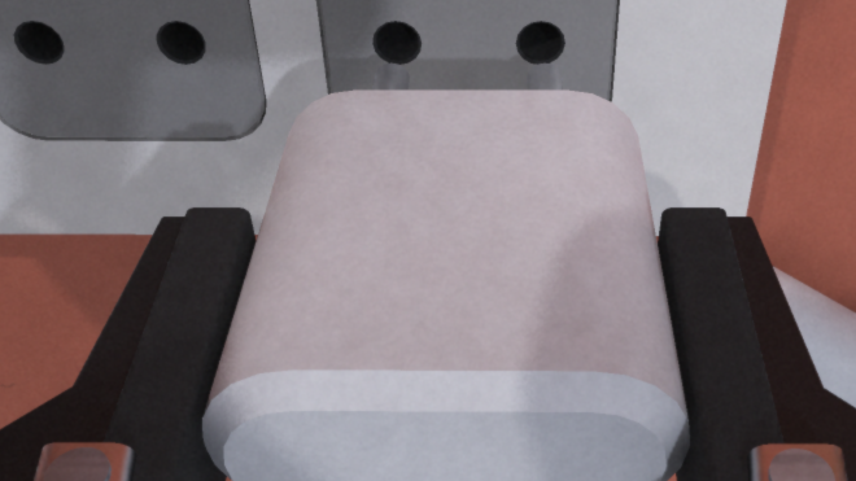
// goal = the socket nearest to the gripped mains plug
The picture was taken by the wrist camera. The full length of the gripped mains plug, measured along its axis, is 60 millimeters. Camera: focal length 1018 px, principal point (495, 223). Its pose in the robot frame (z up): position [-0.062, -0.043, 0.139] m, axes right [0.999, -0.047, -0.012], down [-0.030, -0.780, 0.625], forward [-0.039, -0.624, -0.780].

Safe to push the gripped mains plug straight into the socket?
Yes. It's lined up and straight, so guide it straight in.

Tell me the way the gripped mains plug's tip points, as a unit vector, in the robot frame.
[0.00, 0.00, -1.00]

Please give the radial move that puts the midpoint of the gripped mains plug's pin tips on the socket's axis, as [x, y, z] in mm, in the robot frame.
[-0.3, -0.2, 0.0]

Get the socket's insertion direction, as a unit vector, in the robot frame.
[0.00, 0.00, -1.00]

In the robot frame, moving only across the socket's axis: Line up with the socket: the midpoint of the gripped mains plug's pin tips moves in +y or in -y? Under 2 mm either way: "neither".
neither
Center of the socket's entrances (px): (468, 43)
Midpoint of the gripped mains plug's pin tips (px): (468, 76)
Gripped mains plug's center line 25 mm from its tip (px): (461, 197)
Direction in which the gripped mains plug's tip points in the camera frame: [0.01, -0.63, 0.78]
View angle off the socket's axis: 28.8 degrees
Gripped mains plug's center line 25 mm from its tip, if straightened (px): (460, 197)
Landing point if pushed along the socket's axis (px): (470, 41)
